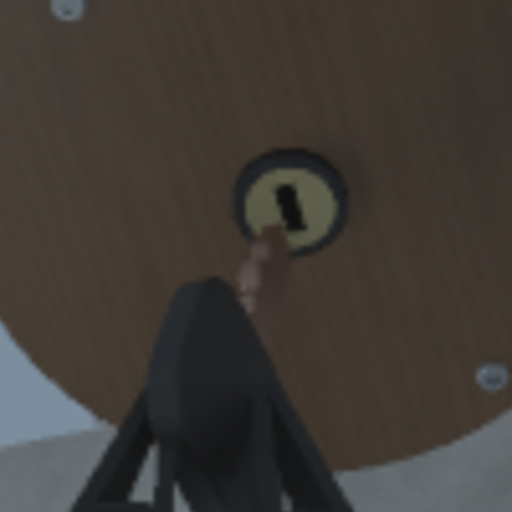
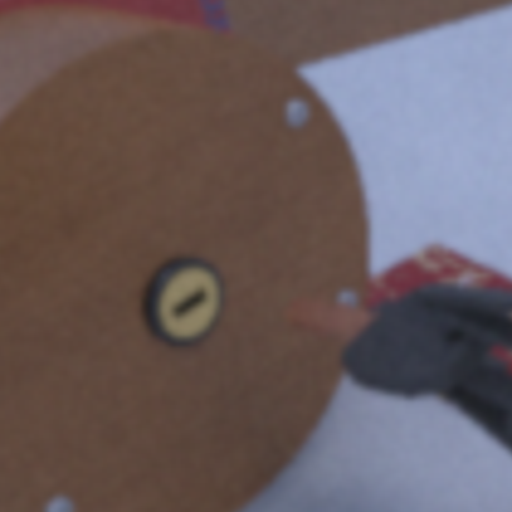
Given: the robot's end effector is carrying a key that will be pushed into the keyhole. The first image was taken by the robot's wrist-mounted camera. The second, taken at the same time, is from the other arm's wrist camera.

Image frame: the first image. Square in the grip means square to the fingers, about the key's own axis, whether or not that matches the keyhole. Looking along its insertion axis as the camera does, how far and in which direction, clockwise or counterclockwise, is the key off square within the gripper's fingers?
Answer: It's 28° counterclockwise off square in the fingers.

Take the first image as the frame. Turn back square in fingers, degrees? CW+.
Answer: +28°

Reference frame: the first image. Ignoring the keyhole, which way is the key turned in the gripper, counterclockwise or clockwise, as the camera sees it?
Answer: It's turned counterclockwise in the gripper.

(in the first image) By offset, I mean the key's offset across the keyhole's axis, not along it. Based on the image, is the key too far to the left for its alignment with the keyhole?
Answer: Yes

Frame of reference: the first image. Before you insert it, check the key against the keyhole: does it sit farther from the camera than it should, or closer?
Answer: Closer

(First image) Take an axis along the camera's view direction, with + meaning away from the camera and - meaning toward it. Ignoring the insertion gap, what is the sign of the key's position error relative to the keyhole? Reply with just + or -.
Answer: -

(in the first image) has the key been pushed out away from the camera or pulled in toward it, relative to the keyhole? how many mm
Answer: pulled in toward the camera, 7.2 mm

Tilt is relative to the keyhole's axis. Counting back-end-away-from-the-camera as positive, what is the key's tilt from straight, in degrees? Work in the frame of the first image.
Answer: 5 degrees

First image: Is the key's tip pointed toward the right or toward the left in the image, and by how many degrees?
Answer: Toward the right, 7°

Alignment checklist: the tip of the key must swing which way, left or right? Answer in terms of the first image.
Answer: left

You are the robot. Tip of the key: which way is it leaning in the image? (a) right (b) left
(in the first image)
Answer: a
